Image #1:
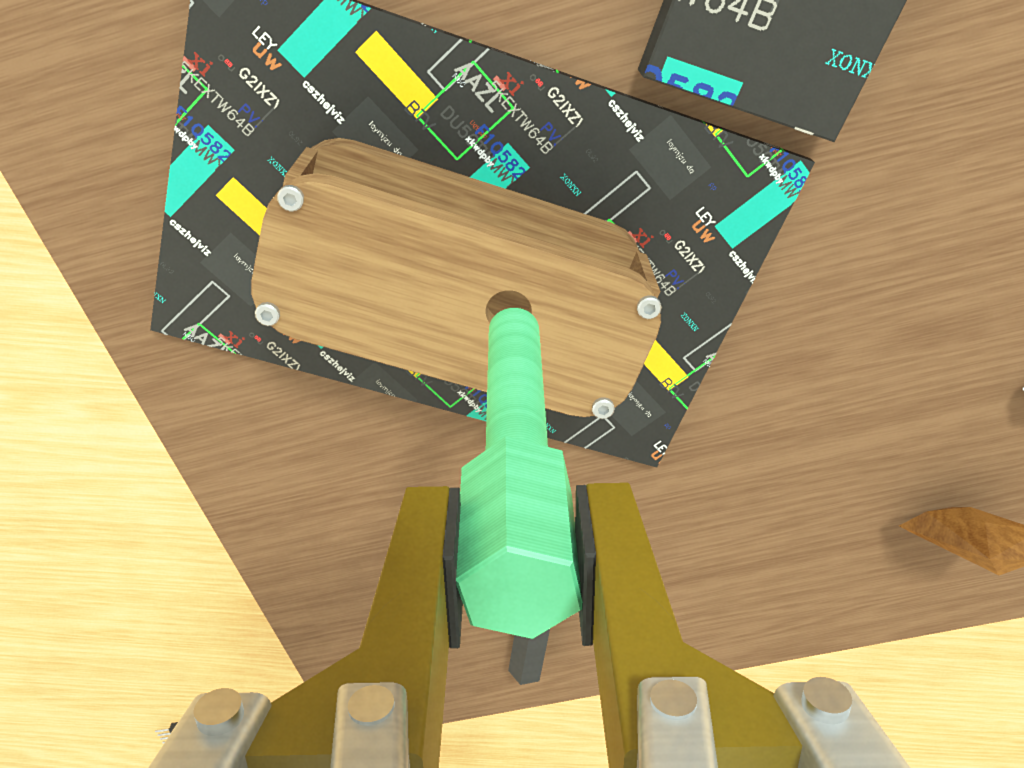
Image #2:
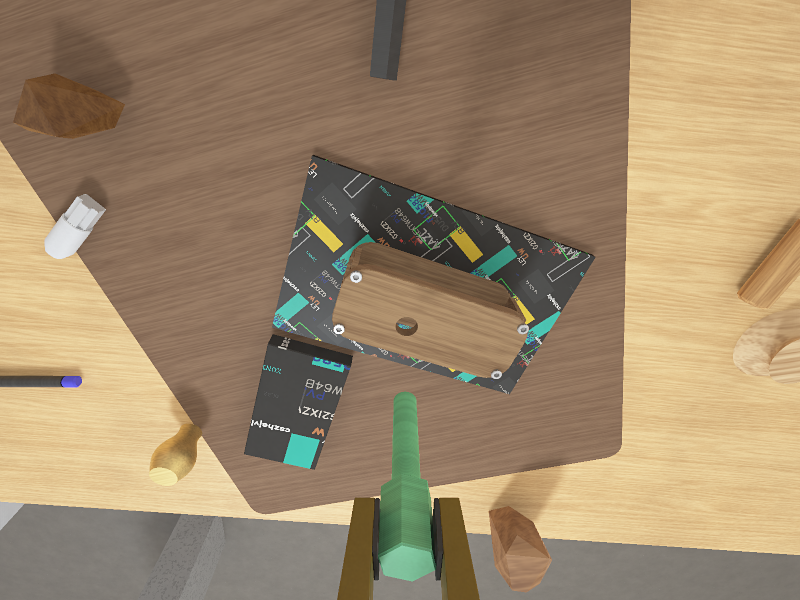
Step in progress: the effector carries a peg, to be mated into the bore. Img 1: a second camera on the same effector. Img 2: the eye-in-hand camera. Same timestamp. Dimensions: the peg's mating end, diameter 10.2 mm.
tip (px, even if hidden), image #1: (513, 327)
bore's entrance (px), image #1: (508, 311)
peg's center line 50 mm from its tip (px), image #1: (517, 489)
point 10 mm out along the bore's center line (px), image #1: (508, 329)
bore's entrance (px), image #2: (406, 326)
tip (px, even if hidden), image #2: (404, 399)
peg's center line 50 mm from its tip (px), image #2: (406, 497)
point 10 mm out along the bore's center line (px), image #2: (407, 337)
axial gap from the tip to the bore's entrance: 38.0 mm
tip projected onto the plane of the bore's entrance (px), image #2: (404, 350)
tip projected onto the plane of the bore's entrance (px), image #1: (512, 256)

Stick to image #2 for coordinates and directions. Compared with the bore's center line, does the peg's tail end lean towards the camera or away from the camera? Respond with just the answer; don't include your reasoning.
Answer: towards

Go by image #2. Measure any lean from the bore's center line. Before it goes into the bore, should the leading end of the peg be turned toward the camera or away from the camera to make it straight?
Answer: toward

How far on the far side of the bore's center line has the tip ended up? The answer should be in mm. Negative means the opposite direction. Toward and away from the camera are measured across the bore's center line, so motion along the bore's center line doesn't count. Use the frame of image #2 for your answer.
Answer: 14.8

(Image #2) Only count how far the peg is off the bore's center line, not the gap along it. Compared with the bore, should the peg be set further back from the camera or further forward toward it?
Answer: Further forward
